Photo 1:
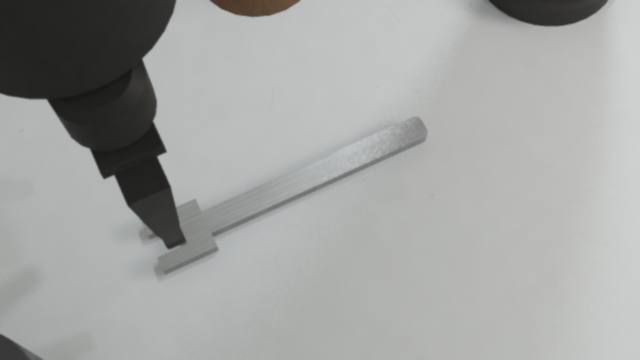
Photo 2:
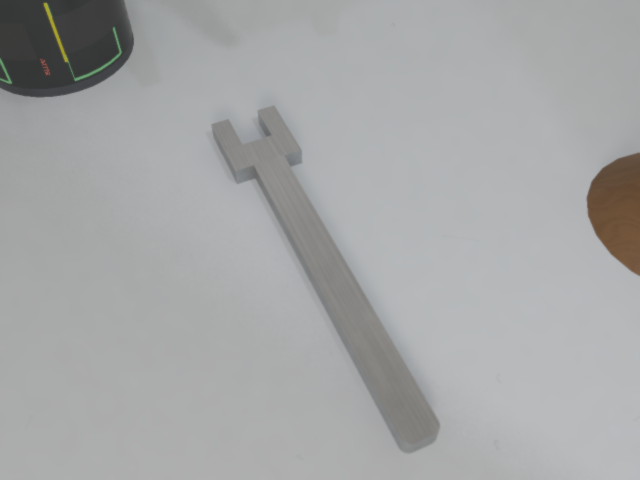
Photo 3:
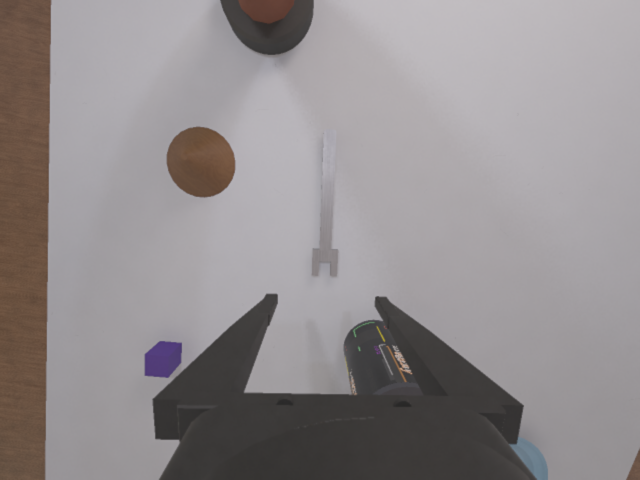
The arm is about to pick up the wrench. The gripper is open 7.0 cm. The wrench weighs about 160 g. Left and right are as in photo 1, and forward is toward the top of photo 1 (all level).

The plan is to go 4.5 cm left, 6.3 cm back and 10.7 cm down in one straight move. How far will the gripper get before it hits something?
About 12.3 cm
